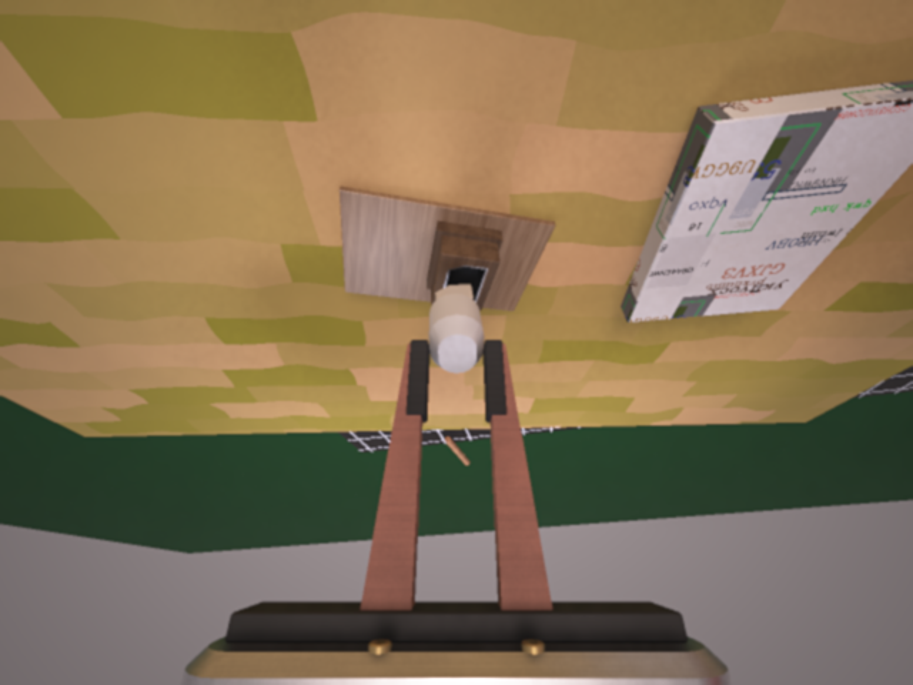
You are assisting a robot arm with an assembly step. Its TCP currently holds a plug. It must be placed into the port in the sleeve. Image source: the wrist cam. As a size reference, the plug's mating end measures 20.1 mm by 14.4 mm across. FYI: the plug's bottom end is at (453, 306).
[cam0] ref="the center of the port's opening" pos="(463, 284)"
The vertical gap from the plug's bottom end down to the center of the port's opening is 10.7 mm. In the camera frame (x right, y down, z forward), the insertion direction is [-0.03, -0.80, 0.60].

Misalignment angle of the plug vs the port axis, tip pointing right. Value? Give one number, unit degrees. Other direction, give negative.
-2
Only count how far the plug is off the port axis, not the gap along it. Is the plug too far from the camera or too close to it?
Too far from the camera, by 1.8 mm.
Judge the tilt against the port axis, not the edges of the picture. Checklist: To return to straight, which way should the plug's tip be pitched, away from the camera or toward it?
The tip should be pitched 17° toward the camera.
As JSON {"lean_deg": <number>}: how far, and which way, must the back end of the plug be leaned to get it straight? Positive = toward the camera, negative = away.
{"lean_deg": -17}
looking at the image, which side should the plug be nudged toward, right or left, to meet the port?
right
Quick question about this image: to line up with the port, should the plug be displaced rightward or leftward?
It should be displaced rightward.
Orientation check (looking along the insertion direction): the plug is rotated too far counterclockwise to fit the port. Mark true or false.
True
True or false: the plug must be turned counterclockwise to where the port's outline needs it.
False
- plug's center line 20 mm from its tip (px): (455, 333)
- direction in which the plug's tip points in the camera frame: [-0.05, -0.59, 0.81]
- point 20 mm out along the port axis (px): (465, 320)
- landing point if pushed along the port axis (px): (452, 288)
